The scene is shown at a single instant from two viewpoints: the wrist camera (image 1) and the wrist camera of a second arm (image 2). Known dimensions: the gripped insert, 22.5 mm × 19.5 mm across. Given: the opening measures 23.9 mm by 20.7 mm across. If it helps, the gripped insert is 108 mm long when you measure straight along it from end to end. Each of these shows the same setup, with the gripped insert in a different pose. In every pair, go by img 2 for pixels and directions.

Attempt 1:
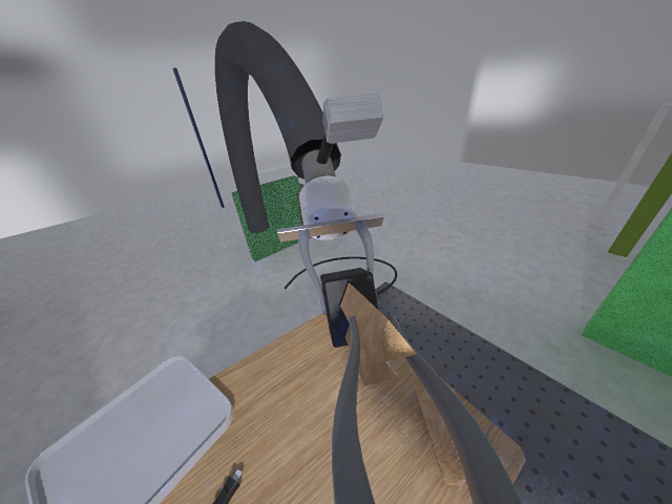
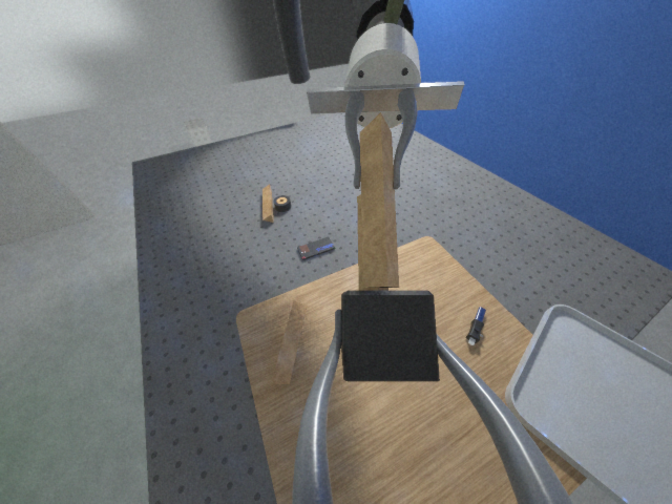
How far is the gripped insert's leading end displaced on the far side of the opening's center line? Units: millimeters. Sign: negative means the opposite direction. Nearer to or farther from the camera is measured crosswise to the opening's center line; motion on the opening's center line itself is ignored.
0
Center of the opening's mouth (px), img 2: (383, 290)
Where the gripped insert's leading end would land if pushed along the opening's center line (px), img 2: (383, 290)

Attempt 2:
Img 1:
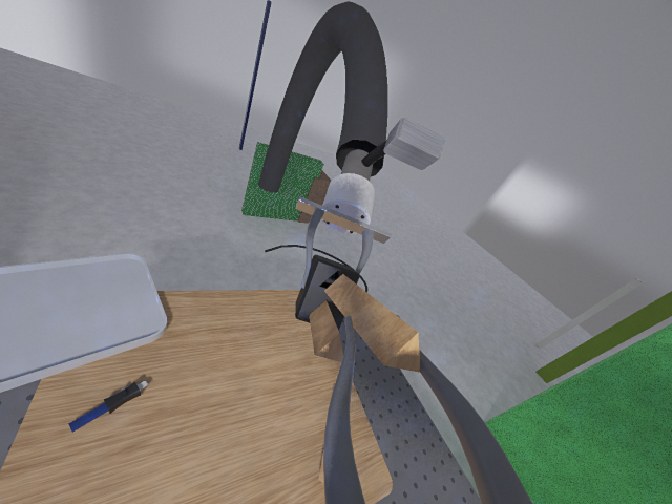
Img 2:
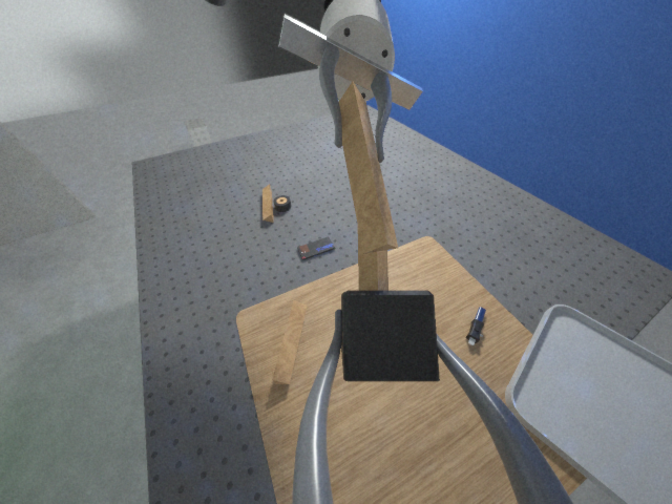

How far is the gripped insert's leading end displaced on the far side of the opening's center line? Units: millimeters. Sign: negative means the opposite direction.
-2
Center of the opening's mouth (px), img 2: (383, 290)
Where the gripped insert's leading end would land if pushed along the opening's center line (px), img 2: (384, 290)
